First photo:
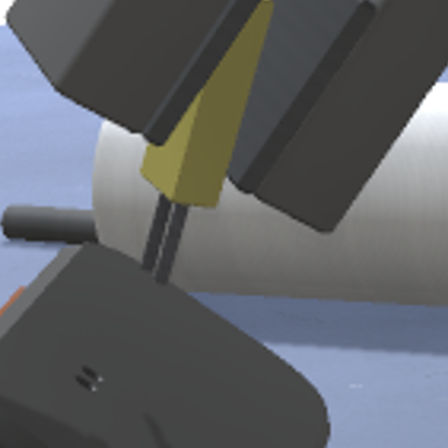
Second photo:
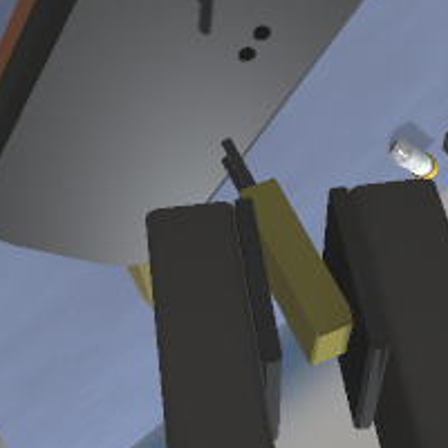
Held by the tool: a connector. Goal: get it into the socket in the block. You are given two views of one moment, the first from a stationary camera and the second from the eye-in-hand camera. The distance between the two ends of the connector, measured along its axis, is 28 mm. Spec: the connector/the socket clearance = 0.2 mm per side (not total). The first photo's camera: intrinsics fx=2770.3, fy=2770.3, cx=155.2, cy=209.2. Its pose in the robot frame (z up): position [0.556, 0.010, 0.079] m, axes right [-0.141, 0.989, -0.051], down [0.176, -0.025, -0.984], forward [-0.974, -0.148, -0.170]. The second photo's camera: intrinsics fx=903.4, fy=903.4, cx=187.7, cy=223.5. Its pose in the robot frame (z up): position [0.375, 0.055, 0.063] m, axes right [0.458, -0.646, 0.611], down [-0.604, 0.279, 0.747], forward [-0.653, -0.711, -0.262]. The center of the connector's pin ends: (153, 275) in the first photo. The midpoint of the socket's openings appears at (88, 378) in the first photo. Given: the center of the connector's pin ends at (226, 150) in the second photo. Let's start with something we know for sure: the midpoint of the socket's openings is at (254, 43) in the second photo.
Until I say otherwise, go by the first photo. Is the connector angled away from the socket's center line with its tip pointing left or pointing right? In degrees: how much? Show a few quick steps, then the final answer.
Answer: Tip at (153, 275)
10 mm back along its center line: (182, 172)
If it were straight, that would be at (213, 186)
The difference has a component of 33.9 px left
At about 11.1 px/mm, that's 33.9 / 11.1 = 3.1 mm
Its back end leans asin(3.1 / 10) = 18° that way, so its tip points right
Answer: Right, 18°

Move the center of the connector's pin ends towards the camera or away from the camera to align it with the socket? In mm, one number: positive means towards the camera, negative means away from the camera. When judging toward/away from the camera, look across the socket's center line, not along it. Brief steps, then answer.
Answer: The first photo: tip at (153, 275), socket at (88, 378)
The second photo: tip at (226, 150), socket at (254, 43)
Let g be the gap along the axis, d the offset away from the first photo's camera, and s the offset to the right in the first photo
s ≈ -0.3 mm
In the first photo it looks 11.0 mm out along the axis: 0.96 g + 0.29 d = 11.0
In the second photo it looks -6.3 mm across the axis (right is positive): -0.66 d - 0.75 s = -6.3
Solving: g = 8.5 mm, d = 9.9 mm
Answer: +9.9

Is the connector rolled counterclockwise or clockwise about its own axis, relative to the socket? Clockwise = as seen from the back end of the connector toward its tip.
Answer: Counterclockwise
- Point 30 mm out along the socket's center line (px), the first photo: (277, 100)
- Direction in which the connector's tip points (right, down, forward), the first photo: [-0.26, 0.94, 0.23]
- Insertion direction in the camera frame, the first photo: [-0.54, 0.81, 0.22]
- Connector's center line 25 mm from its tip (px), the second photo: (321, 324)
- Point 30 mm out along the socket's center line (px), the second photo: (302, 240)
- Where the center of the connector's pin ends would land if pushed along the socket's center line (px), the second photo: (217, 102)
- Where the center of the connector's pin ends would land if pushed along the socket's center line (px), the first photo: (102, 350)

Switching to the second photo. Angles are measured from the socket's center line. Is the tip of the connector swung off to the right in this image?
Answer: No.

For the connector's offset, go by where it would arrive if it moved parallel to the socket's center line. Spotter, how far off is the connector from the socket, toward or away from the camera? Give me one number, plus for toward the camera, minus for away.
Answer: -8.0 mm

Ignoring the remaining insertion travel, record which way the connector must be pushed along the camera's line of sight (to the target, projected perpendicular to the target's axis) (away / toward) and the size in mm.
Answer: Toward, 8.0 mm
